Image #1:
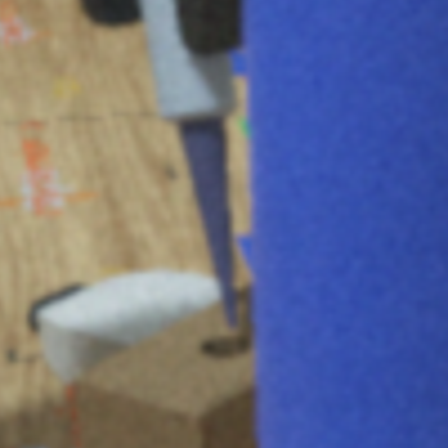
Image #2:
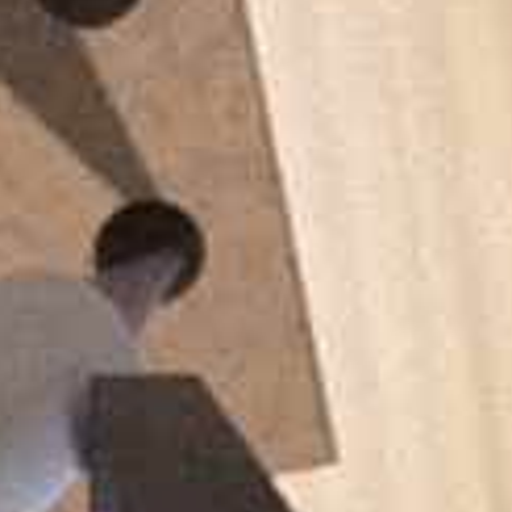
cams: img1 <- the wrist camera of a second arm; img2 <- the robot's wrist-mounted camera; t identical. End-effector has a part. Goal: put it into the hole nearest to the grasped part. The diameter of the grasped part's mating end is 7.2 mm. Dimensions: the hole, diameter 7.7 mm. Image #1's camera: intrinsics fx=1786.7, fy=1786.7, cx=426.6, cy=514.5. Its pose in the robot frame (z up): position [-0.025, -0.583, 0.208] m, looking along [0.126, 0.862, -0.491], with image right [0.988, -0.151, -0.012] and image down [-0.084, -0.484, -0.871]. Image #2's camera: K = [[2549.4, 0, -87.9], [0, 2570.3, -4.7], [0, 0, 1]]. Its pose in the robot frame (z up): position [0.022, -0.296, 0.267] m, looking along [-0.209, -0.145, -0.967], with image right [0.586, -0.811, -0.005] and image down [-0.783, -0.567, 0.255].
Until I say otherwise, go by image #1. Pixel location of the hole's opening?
(226, 347)
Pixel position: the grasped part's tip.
(233, 327)
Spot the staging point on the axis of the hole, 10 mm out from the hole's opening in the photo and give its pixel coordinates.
(221, 282)
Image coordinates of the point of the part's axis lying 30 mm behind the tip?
(200, 115)
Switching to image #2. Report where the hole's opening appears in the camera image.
(149, 252)
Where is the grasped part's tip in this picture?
(171, 259)
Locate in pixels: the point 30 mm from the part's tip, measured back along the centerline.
(44, 365)
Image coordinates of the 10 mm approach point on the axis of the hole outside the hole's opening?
(162, 307)
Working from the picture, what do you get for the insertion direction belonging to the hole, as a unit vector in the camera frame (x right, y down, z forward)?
[0.01, -0.25, 0.97]
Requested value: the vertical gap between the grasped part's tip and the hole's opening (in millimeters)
3.1 mm
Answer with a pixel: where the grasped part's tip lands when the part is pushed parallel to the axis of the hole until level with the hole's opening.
(166, 243)
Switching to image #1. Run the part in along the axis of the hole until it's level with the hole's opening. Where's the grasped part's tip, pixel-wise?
(234, 347)
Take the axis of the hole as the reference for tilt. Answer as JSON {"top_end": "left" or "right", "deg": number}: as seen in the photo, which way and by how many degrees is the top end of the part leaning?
{"top_end": "left", "deg": 5}
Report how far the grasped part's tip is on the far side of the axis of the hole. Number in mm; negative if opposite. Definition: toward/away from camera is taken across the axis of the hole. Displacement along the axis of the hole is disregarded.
-0.5
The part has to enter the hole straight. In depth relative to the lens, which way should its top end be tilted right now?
Toward the lens
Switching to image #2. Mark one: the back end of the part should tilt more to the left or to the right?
right
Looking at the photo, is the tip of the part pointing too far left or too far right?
It's pointing too far right.
